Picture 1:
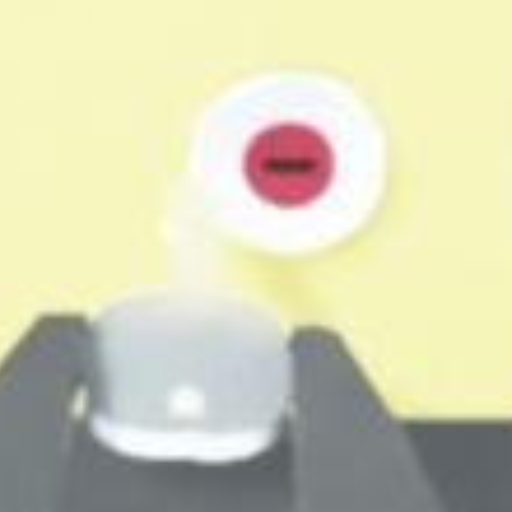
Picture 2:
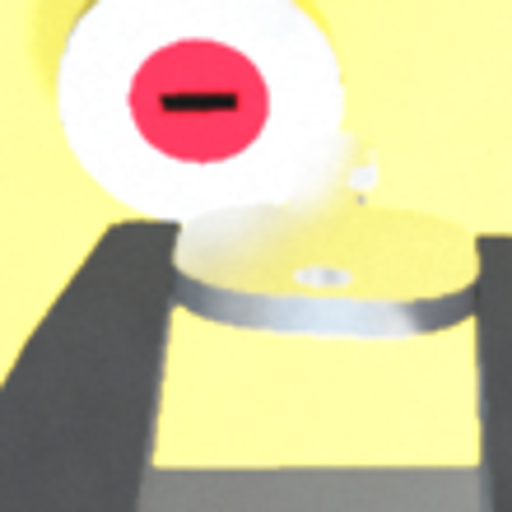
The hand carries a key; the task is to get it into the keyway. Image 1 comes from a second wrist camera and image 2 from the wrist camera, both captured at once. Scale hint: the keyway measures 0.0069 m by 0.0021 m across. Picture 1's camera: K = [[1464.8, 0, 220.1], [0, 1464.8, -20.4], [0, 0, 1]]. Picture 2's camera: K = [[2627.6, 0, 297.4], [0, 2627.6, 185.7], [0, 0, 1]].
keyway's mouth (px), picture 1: (289, 165)
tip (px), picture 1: (192, 184)
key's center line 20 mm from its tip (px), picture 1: (188, 290)
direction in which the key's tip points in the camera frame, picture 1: [0.00, -0.47, 0.88]
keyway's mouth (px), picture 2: (199, 102)
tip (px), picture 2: (339, 143)
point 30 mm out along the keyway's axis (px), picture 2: (173, 281)
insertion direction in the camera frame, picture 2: [0.03, -0.49, 0.87]
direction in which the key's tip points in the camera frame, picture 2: [0.05, -0.29, 0.96]
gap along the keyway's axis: 7 mm
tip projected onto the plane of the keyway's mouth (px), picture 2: (341, 105)
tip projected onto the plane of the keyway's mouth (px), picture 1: (193, 162)
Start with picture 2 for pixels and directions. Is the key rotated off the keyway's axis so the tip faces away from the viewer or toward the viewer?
away
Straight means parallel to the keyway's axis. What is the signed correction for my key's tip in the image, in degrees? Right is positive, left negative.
-2°
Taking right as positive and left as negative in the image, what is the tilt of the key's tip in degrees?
2°
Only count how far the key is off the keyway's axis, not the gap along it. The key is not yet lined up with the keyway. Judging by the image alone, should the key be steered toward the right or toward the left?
Toward the left
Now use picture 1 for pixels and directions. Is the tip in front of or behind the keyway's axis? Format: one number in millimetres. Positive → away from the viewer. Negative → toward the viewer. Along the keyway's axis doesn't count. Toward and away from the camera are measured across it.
-1
